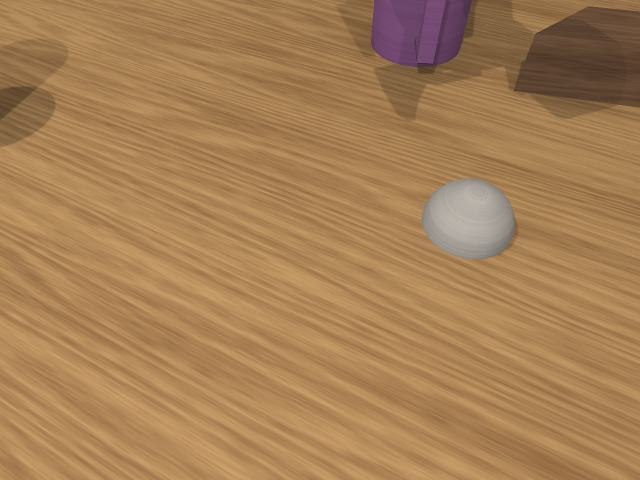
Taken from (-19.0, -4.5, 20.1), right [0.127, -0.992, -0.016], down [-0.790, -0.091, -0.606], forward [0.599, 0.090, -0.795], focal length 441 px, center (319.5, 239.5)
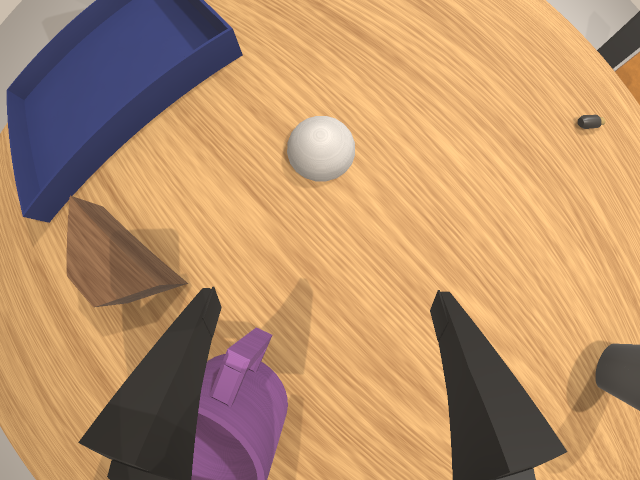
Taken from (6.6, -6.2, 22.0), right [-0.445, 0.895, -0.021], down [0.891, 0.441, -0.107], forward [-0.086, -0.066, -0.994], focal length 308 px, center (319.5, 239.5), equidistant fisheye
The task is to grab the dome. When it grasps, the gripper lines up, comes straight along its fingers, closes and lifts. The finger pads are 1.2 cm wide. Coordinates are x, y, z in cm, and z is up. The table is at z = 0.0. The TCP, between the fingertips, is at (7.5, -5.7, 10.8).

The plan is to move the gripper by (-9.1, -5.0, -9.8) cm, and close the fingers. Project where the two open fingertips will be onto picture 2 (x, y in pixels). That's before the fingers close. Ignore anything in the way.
(265, 144) and (374, 145)

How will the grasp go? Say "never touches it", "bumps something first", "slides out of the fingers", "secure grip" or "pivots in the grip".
secure grip
